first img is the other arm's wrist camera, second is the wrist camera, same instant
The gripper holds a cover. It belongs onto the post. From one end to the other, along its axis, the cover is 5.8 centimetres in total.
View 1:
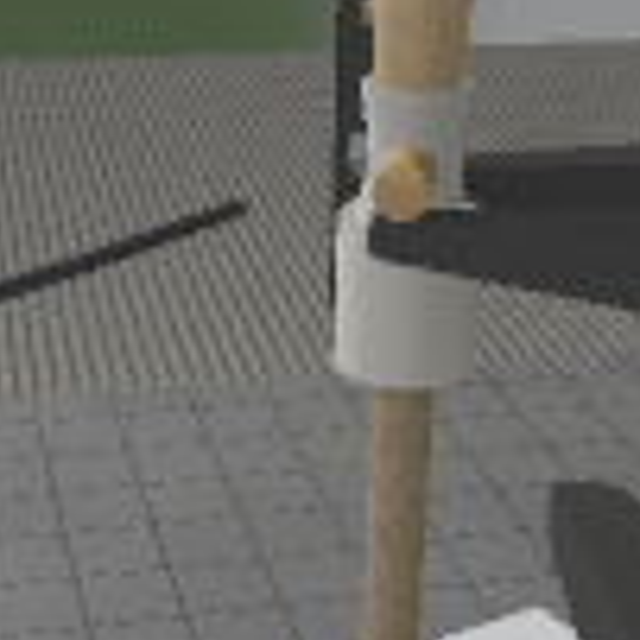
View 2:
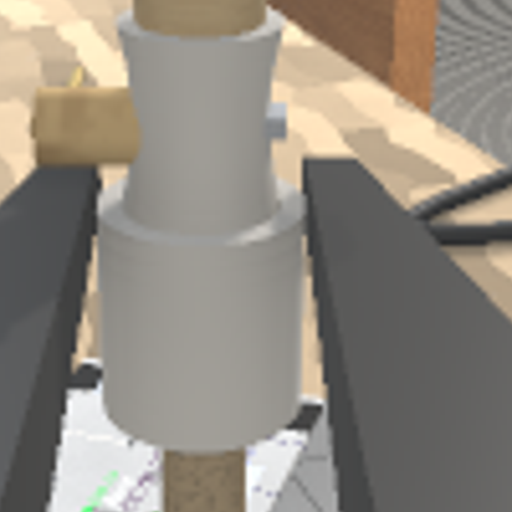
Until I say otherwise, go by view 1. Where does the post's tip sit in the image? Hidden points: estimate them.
[403, 384]
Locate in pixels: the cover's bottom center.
[404, 363]
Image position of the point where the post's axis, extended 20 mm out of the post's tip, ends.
[409, 252]
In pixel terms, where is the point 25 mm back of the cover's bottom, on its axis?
[412, 194]
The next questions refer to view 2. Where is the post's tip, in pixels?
[202, 427]
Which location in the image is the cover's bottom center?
[201, 400]
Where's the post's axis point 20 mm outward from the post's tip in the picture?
[201, 254]
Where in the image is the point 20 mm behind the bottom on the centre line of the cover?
[201, 223]
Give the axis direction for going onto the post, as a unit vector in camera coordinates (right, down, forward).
[0.01, 0.91, 0.40]
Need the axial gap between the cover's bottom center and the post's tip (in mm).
3.3
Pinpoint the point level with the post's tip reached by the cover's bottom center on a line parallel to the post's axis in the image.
[201, 427]
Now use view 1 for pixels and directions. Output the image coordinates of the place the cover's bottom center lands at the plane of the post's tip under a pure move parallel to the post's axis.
[403, 384]
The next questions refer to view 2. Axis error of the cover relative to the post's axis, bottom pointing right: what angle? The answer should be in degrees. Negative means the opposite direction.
0
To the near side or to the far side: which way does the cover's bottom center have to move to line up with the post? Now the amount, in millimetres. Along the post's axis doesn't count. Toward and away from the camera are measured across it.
0.0 mm
